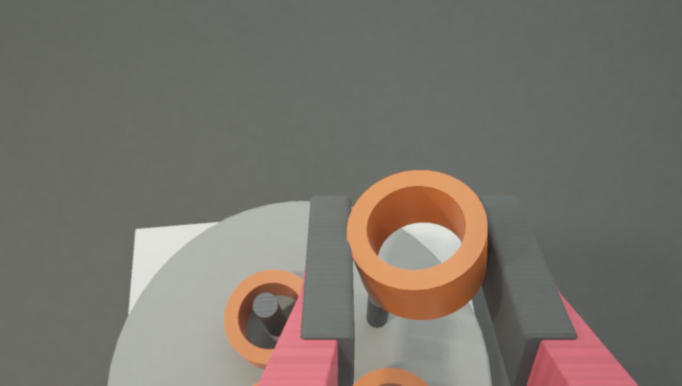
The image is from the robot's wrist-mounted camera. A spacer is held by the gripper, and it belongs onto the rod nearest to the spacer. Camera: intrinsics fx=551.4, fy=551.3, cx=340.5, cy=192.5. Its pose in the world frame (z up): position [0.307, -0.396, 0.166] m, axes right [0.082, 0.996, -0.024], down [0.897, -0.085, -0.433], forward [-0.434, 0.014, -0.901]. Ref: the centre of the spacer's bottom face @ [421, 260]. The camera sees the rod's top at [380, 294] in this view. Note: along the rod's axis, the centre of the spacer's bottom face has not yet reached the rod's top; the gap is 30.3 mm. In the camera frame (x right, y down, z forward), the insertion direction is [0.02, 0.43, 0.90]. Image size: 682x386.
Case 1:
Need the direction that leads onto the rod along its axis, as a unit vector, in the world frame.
[0.00, 0.00, -1.00]
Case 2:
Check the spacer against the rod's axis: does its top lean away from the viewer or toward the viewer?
away
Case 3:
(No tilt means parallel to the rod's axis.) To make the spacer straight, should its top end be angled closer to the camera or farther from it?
It should be angled closer to the camera.
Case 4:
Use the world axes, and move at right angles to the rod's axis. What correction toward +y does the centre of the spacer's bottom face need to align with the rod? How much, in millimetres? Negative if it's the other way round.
-7
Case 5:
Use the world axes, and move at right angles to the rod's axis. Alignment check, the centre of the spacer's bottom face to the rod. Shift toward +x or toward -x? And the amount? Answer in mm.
-x, 2 mm
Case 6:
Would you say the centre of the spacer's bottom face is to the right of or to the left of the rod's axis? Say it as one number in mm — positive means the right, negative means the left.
+7
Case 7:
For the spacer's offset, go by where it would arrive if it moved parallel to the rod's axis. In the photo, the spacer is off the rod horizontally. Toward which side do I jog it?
The left side
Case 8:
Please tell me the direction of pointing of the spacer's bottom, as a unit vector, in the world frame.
[0.19, 0.16, -0.97]
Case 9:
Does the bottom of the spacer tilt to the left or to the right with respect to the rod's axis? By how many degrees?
right, 13 degrees
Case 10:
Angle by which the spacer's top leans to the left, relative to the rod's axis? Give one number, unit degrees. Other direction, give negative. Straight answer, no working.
+13
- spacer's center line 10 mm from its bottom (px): [417, 235]
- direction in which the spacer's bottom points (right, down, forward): [0.20, 0.57, 0.79]
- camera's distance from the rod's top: 14.4 cm
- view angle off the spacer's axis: 29 degrees
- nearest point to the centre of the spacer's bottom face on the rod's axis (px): [386, 255]
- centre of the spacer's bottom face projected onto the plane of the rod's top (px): [408, 299]
